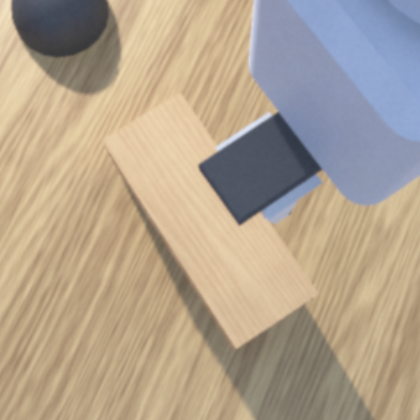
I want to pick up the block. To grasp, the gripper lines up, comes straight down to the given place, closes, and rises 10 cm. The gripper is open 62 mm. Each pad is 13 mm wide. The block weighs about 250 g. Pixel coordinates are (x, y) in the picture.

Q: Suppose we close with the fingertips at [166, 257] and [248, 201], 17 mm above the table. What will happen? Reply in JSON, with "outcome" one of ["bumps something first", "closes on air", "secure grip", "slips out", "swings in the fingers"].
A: {"outcome": "secure grip"}
